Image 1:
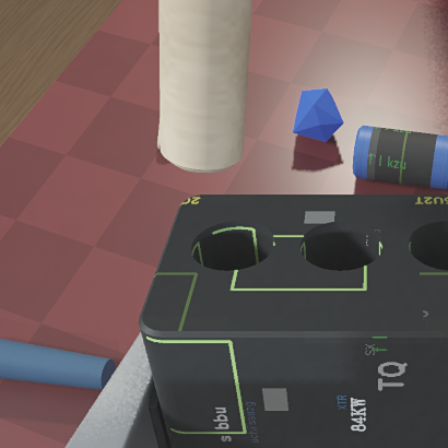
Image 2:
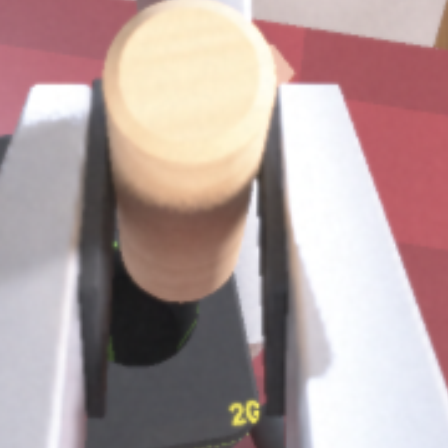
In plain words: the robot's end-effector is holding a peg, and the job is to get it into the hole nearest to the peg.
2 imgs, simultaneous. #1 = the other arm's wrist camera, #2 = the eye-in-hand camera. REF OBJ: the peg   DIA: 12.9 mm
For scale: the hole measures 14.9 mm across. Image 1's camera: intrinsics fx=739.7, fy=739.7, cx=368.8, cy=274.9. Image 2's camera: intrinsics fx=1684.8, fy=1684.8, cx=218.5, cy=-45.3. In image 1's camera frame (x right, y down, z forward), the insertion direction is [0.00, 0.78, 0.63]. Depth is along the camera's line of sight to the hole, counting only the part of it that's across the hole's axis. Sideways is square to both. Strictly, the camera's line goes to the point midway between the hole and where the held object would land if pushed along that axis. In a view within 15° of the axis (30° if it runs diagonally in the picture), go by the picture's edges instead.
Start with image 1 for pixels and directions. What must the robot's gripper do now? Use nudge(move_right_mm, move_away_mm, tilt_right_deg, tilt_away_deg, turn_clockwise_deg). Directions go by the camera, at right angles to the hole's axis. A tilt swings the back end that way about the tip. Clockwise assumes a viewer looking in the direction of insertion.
nudge(2.9, 0.8, -9, -1, 0)
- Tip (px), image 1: (202, 157)
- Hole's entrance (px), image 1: (233, 244)
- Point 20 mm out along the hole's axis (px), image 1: (218, 145)
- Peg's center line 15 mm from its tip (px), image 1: (204, 67)
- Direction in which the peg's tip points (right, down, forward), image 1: [-0.15, 0.80, 0.57]
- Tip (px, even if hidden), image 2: (180, 243)
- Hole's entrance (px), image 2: (136, 304)
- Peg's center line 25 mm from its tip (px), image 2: (183, 190)
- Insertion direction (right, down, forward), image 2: [-0.17, 0.44, 0.88]
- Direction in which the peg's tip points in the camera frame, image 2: [-0.03, 0.36, 0.93]
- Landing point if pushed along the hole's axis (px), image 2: (156, 288)
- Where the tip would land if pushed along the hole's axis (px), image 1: (217, 249)
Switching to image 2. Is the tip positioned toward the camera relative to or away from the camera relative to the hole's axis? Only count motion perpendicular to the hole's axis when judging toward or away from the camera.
Away
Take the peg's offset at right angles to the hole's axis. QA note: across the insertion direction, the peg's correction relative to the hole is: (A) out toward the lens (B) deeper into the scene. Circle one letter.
A
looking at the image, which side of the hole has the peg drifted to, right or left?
right
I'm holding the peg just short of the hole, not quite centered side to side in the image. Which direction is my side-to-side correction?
Leftward.
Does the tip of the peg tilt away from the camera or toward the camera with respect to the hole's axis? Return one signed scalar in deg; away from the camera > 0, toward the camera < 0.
8
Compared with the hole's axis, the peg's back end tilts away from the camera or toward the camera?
Toward
